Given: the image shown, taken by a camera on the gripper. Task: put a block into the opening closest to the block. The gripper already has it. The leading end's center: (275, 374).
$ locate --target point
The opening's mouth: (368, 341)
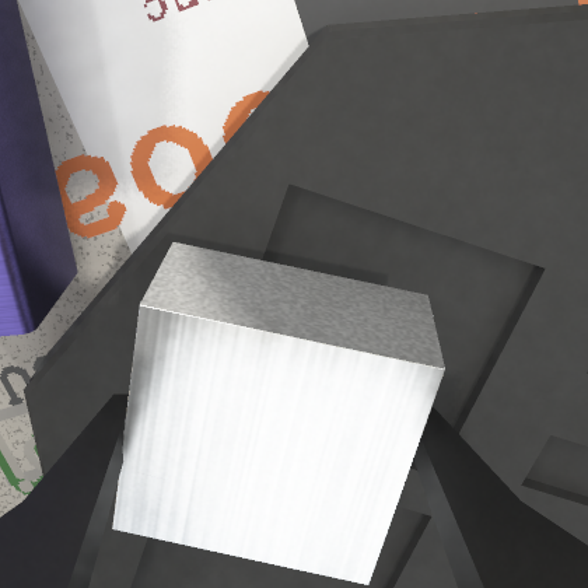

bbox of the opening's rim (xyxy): [209, 183, 545, 476]
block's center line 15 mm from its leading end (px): (268, 423)
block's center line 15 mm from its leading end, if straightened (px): (273, 419)
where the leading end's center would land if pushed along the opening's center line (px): (277, 346)
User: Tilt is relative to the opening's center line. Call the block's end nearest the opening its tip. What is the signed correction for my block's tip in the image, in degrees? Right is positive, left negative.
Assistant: -3.5°
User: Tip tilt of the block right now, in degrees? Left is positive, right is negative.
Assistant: -3.5°
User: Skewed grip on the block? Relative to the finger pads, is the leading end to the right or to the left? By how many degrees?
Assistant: 6.3° right
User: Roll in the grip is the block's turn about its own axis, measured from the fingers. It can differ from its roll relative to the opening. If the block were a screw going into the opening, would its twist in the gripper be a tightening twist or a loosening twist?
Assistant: It would be a tightening twist of 10.1 degrees.
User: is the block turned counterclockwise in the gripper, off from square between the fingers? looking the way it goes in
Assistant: no
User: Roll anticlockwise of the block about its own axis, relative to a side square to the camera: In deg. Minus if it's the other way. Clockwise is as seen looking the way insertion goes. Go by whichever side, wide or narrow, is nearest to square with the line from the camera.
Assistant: -3.8
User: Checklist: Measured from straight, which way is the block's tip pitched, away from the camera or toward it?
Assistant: The tip is pitched 2.8° toward the camera.
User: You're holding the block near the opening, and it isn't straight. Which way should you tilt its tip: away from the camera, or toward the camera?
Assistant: away
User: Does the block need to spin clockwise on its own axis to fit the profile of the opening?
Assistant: yes
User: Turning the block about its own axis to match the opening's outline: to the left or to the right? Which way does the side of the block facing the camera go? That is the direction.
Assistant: right
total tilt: 4.5°
